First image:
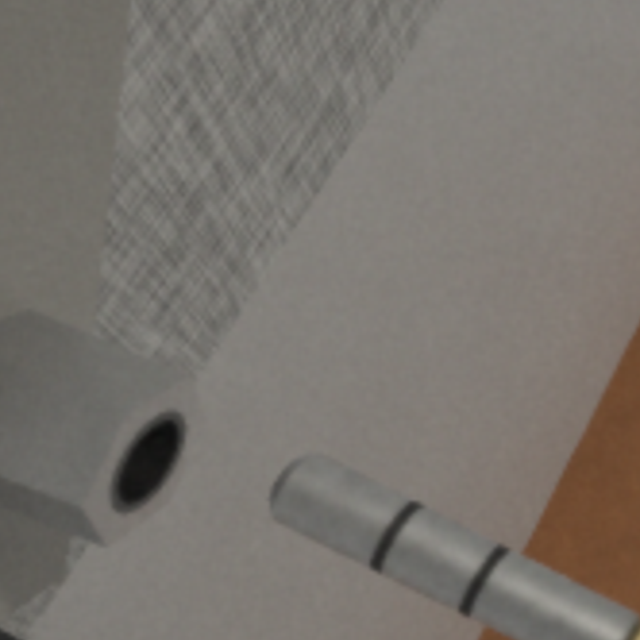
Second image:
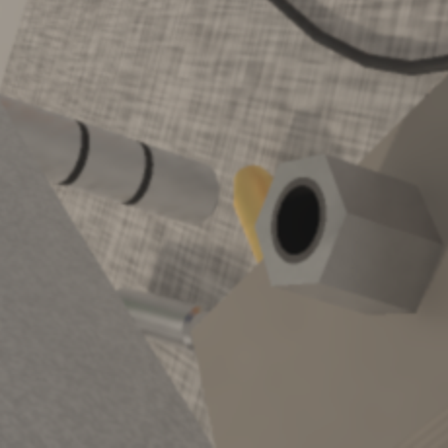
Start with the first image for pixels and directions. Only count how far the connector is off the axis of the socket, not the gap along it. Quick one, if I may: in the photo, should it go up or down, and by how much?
Down, 3 mm
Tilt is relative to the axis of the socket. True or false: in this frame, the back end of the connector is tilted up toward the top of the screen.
False
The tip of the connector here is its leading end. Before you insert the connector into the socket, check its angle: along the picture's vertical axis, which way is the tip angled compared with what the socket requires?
Up
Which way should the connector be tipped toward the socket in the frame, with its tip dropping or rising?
dropping
